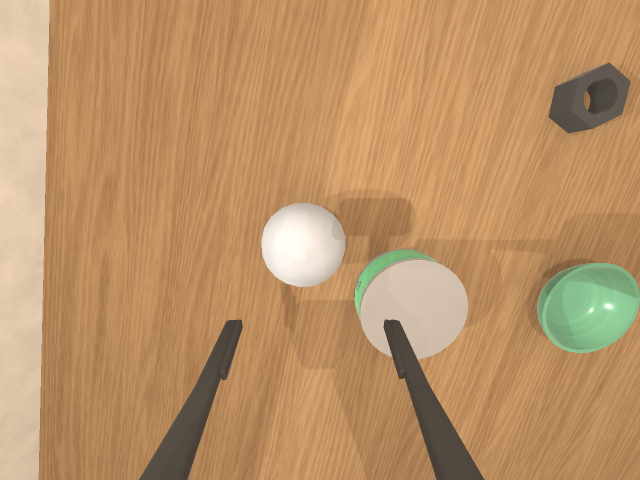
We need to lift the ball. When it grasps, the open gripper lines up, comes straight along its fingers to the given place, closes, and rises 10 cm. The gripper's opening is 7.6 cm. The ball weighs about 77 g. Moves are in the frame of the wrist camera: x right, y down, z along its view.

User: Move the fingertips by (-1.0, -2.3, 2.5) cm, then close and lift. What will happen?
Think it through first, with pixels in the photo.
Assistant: Open fingertips: (236, 274) and (358, 275)
Their height above the table: 6.8 cm
Way in: clear.
Between the pads: nothing. They close 0.8 cm short of it.
Answer: The fingers miss it, and close on air.

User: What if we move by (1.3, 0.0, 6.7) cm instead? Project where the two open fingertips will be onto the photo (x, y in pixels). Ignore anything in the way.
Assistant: (283, 297) and (381, 297)

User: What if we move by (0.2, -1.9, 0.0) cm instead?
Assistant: (246, 287) and (387, 287)
